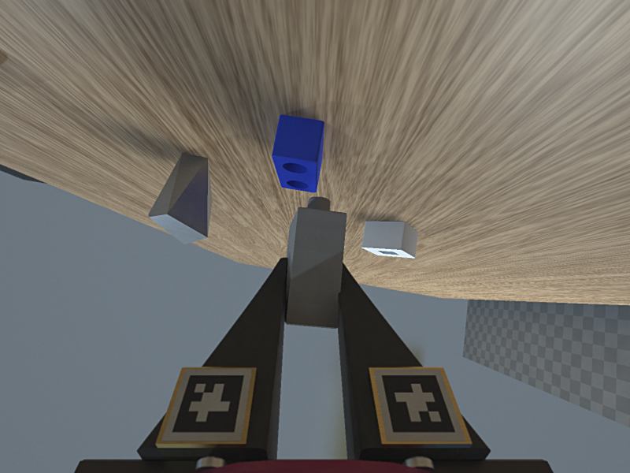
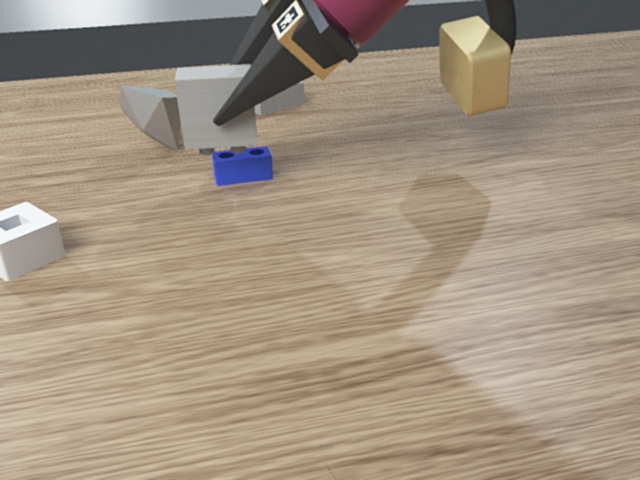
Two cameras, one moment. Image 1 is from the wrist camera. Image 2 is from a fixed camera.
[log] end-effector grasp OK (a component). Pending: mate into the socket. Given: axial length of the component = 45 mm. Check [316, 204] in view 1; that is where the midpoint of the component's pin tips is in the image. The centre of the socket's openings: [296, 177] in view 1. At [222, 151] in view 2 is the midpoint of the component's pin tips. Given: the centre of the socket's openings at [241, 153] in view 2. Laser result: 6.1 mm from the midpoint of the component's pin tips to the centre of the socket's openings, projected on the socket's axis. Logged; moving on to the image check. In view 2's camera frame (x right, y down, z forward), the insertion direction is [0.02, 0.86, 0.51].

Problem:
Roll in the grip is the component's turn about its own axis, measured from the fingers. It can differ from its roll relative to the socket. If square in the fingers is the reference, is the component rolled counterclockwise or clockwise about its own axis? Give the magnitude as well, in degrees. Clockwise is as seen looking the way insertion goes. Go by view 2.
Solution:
7 degrees clockwise
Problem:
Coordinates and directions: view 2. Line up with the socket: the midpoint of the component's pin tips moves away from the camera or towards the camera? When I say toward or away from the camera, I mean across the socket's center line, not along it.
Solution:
Away
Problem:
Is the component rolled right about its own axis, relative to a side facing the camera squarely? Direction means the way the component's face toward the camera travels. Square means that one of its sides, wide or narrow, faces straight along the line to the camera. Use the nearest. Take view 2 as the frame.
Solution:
No
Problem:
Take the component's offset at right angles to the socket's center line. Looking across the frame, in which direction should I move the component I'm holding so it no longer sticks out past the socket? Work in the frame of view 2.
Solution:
To the right.
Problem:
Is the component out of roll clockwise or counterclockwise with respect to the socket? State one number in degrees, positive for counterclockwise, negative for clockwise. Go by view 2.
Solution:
-9
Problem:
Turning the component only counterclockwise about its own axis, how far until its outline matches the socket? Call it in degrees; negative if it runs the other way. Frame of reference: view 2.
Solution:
9
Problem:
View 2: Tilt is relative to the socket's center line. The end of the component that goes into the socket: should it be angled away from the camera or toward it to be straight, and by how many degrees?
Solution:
Toward the camera, 4°
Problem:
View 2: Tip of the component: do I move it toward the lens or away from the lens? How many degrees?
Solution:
Toward the lens, 4°
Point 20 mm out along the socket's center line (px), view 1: [286, 229]
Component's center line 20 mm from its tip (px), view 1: [311, 254]
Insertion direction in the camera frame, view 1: [0.17, -0.97, 0.16]
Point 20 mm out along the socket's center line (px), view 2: [238, 119]
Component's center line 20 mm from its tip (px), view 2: [218, 117]
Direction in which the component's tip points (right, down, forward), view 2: [0.02, 0.82, 0.57]
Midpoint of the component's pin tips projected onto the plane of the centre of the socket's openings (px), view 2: [223, 161]
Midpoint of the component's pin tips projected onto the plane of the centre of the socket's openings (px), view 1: [318, 189]
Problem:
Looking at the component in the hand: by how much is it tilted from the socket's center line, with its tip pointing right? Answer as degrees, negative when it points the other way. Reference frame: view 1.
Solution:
-4
